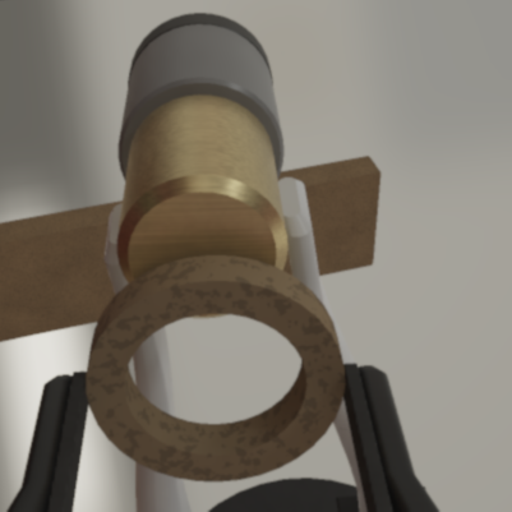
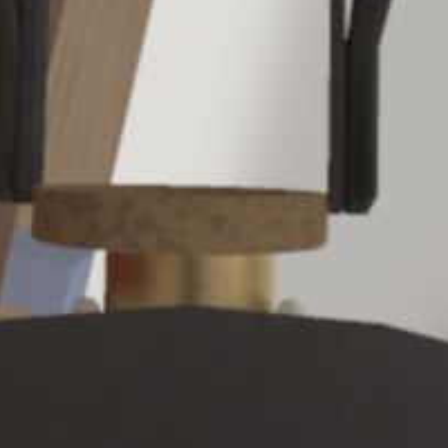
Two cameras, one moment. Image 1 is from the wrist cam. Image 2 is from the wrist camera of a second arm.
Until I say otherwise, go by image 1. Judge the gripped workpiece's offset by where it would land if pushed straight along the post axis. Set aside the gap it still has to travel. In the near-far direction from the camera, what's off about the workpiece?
It's too far from the camera.
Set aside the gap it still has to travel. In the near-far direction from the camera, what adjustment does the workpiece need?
Move it nearer the camera.
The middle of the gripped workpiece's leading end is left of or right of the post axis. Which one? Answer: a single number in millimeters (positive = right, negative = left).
1.3
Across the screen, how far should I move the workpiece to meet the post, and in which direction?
1.3 mm to the left
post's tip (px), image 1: [202, 256]
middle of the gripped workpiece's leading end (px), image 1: [214, 357]
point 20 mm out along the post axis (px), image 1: [203, 364]
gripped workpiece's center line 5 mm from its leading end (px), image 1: [215, 384]
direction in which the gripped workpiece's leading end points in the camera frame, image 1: [-0.02, -0.44, 0.90]
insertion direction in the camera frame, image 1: [-0.02, -0.44, 0.90]
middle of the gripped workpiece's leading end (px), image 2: [179, 240]
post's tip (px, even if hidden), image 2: [190, 231]
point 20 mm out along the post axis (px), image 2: [194, 72]
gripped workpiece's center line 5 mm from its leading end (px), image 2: [180, 195]
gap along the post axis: 0.2 mm
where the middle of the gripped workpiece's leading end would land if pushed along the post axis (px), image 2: [179, 241]
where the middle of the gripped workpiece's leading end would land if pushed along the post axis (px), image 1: [214, 357]
